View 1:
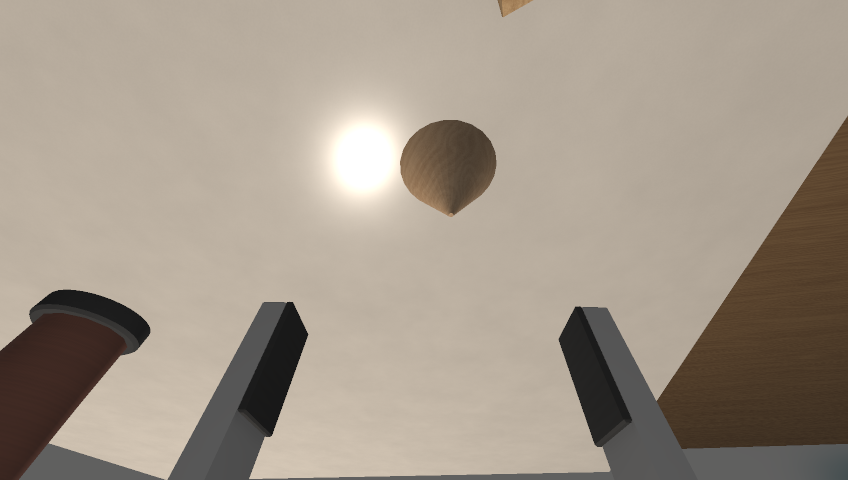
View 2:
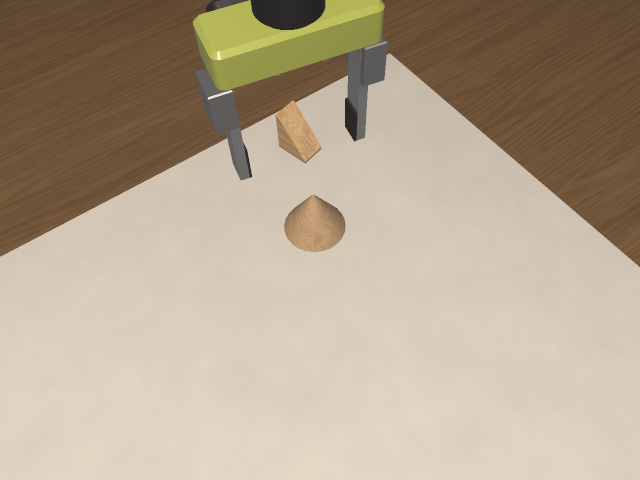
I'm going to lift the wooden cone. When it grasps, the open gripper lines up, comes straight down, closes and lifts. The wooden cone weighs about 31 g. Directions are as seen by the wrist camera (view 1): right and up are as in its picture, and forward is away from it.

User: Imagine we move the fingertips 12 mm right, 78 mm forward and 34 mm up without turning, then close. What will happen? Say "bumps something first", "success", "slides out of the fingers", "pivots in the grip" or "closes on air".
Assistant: closes on air

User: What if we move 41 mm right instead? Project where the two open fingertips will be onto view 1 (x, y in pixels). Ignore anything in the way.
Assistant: [420, 319] and [687, 323]

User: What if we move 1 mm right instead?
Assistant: [304, 318] and [568, 323]

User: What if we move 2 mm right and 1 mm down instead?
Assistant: [306, 321] and [570, 326]

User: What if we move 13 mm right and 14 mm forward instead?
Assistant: [350, 309] and [583, 313]

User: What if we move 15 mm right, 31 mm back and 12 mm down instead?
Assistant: [311, 400] and [692, 409]

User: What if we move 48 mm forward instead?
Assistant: [340, 293] and [520, 296]

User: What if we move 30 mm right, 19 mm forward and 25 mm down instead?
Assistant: [393, 366] and [617, 371]
